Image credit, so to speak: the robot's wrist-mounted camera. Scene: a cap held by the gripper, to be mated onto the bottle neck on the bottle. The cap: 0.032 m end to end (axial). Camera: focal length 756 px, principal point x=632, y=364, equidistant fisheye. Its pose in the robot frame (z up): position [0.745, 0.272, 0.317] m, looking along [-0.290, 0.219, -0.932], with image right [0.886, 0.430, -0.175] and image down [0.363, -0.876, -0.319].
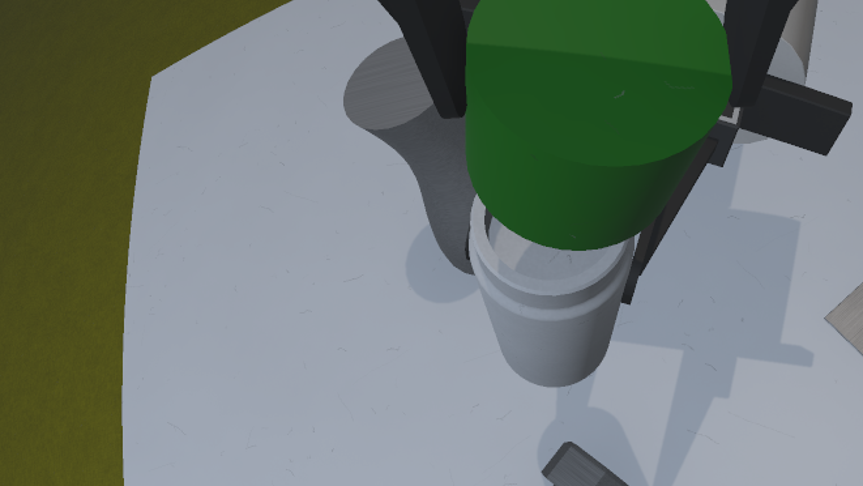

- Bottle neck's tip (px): x=550, y=217
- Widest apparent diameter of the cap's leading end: 212 px
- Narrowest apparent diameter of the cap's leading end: 185 px
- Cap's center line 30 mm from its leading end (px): x=601, y=54
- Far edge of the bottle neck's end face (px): x=551, y=148
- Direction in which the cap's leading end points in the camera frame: [-0.20, 0.20, 0.96]
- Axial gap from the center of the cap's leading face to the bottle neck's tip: 27.5 mm
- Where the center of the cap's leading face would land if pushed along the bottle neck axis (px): x=570, y=212
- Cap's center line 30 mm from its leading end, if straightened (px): x=578, y=54

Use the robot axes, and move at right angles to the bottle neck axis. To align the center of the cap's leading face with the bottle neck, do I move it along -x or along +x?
-x

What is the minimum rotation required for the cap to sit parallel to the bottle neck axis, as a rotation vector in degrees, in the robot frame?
[3, -5, -1]

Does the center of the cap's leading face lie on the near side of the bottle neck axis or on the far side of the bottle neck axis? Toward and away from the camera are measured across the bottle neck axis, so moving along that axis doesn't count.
Far side
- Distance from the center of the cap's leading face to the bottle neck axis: 4.3 mm
